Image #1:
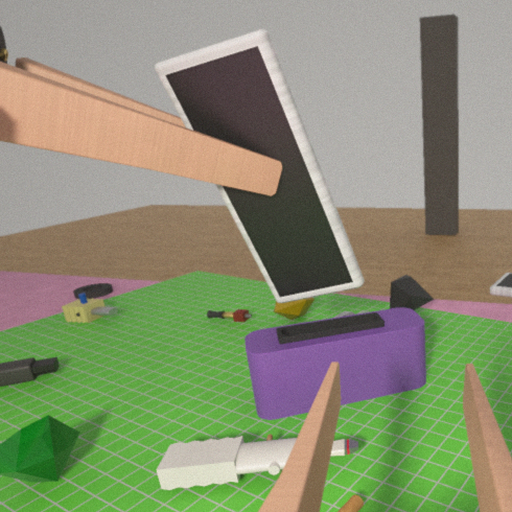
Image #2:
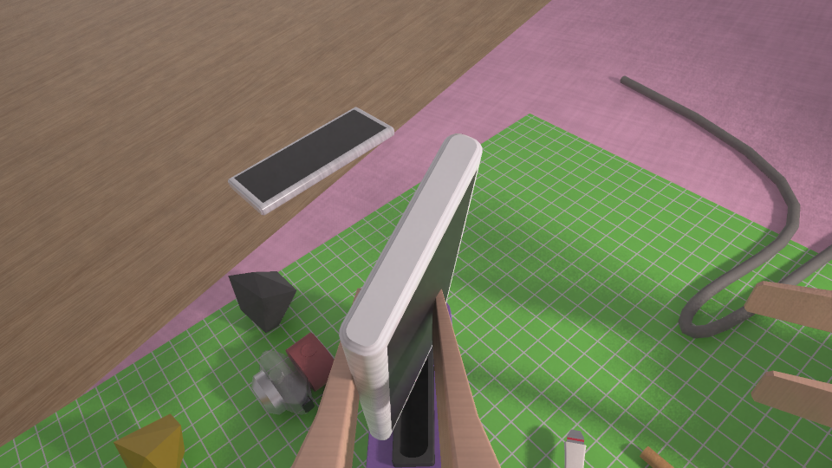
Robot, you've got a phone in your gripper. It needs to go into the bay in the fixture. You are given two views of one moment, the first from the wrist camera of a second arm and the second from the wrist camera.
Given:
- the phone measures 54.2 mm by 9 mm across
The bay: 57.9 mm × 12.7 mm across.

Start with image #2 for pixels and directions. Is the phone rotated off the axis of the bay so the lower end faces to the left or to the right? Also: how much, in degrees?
left, 4 degrees

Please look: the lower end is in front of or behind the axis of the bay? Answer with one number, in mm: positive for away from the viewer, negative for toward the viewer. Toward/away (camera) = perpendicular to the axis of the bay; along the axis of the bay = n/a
-3

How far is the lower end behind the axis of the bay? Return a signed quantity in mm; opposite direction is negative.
-3

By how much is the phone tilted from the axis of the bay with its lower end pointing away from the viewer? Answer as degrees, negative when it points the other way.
19

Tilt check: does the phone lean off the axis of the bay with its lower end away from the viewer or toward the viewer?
away

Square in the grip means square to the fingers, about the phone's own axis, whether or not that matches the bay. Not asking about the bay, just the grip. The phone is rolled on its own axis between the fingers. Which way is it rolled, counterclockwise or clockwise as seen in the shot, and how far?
Clockwise, 25°

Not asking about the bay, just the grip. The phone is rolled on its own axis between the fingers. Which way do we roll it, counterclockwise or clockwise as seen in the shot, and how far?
Counterclockwise, 25°

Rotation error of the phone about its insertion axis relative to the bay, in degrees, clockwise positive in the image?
+25
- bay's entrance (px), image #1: (330,324)
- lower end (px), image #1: (320,292)
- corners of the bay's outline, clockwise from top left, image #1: (280,328), (374,313), (379,320), (282,336)
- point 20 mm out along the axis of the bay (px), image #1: (327,292)
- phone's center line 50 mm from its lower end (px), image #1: (285,215)
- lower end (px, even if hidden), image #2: (406,376)
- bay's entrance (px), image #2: (414,392)
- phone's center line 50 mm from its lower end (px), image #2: (408,342)
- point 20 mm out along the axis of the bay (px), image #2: (408,369)
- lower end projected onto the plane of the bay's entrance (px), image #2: (412,400)
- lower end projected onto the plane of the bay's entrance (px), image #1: (324,324)

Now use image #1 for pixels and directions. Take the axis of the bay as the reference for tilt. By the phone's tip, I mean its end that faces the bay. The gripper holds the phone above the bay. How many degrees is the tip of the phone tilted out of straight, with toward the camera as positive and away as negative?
-11°

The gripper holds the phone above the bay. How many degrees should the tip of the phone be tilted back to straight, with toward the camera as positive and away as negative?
+11°

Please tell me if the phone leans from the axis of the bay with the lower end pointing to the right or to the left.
right

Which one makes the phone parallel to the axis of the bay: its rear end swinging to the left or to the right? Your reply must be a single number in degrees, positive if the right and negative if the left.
16
